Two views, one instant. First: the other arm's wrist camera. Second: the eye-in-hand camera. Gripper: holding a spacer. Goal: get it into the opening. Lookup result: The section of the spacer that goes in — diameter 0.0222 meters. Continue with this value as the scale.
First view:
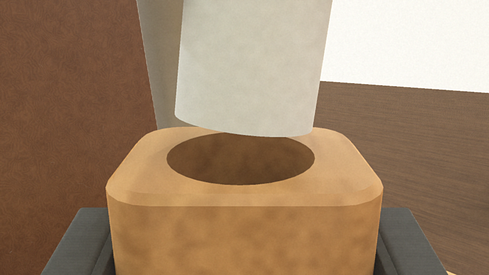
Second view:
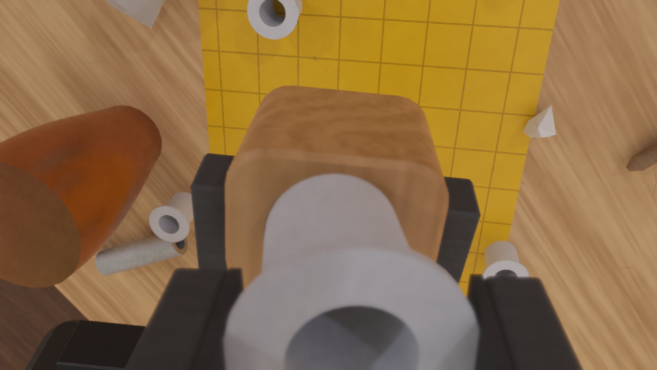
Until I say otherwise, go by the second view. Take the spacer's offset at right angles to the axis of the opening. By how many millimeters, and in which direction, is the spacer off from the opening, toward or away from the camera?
4 mm toward the camera
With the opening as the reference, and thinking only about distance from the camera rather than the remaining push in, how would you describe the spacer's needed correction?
Further from the camera
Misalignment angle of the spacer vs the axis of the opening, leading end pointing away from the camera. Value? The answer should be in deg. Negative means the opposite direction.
5
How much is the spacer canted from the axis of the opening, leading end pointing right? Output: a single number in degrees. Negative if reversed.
-7
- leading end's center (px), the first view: (243, 119)
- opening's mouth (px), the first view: (240, 153)
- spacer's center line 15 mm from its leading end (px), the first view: (255, 24)
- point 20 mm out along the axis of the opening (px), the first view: (240, 22)
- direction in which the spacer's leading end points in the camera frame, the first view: [-0.12, 0.97, 0.22]
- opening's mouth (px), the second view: (328, 238)
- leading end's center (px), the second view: (331, 235)
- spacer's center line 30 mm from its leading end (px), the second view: (351, 360)
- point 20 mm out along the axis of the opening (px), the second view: (321, 315)
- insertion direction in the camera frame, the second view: [0.05, -0.47, 0.88]
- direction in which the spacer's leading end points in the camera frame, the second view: [-0.07, -0.40, 0.92]
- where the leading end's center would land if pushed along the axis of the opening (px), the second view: (333, 221)
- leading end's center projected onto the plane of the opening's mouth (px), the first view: (243, 146)
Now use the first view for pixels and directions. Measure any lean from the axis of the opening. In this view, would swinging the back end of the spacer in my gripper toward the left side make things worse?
No
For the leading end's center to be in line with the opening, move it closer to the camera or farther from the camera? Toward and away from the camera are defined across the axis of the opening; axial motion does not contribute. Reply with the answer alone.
closer
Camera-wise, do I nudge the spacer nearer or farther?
nearer
